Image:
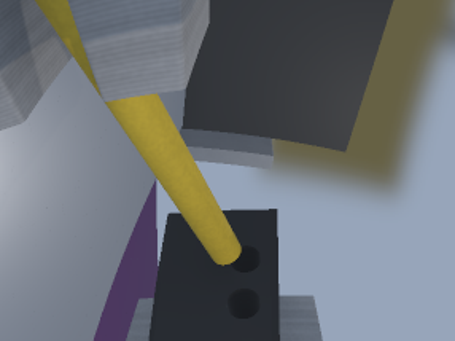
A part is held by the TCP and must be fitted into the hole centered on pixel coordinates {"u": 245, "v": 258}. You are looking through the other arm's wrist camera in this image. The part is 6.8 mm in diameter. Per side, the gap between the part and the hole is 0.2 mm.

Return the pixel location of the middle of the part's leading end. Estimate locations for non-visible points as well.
(226,251)
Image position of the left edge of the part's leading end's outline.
(211,256)
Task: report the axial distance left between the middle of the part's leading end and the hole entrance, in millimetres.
3 mm
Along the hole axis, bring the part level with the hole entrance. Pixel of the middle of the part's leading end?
(227,258)
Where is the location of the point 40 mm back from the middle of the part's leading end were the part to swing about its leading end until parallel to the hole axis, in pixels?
(197,94)
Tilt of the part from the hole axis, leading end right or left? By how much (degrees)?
Right, 13 degrees
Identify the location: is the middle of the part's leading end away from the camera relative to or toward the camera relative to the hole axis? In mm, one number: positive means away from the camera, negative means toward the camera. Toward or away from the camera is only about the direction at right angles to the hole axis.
1
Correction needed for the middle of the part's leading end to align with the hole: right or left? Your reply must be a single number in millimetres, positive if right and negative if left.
4
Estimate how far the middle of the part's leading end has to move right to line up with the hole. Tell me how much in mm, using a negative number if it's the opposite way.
4
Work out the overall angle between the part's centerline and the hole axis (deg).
13 degrees
